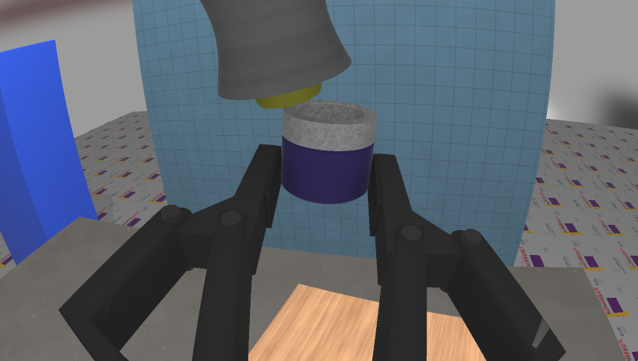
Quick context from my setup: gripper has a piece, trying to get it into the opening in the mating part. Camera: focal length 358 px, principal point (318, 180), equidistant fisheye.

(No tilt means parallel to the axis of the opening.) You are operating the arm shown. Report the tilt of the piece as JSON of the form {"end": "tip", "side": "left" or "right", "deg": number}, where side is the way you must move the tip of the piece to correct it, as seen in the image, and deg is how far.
{"end": "tip", "side": "left", "deg": 15}
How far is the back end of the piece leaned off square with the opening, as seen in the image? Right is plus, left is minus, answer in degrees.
-15°
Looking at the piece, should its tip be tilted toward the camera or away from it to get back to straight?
toward
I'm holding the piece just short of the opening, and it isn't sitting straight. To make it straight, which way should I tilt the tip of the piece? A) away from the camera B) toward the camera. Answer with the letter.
B
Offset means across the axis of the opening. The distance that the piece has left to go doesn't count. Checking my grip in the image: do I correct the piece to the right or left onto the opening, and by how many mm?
Right, 12 mm
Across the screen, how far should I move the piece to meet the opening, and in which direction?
12 mm to the right
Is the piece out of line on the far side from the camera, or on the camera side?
On the camera side, 10 mm.
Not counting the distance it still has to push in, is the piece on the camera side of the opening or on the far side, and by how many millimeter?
On the camera side, 10 mm.
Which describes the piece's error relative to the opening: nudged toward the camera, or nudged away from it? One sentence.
It's nudged toward the camera.
